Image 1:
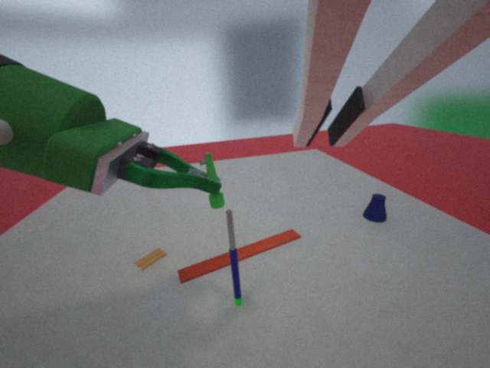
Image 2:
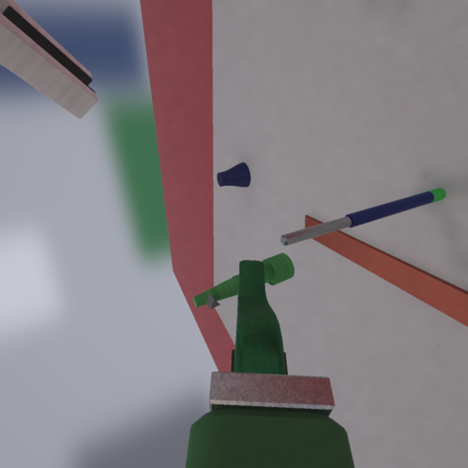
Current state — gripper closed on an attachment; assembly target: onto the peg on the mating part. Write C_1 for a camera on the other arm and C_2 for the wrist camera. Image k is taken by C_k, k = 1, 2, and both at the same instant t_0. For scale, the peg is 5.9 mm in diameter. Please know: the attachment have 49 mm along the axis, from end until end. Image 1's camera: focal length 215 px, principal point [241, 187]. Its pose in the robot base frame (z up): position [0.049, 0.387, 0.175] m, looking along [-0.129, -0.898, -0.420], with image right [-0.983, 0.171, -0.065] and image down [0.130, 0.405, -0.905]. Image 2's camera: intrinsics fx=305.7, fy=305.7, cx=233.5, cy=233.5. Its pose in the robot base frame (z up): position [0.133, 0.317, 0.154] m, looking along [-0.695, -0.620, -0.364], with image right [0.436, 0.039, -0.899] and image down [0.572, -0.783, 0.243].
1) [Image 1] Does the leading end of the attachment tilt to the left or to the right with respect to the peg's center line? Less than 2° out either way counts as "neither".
Right
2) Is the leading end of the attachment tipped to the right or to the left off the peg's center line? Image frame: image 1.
Right
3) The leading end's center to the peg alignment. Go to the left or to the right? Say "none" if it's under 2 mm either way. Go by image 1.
Right
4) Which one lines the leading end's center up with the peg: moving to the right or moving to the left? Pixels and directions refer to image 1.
Right
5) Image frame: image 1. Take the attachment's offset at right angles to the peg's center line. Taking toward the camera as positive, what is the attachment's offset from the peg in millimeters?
-7.6 mm
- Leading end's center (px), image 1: [217, 205]
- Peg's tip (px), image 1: [228, 210]
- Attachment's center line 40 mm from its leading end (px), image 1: [209, 164]
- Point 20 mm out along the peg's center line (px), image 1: [226, 190]
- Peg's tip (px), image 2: [282, 240]
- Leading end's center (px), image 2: [286, 265]
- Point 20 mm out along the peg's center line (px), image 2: [247, 251]
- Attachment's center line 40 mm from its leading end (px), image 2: [214, 294]
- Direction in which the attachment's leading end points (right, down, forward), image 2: [0.87, -0.29, 0.39]
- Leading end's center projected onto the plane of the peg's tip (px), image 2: [290, 263]
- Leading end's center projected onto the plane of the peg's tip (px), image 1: [218, 207]
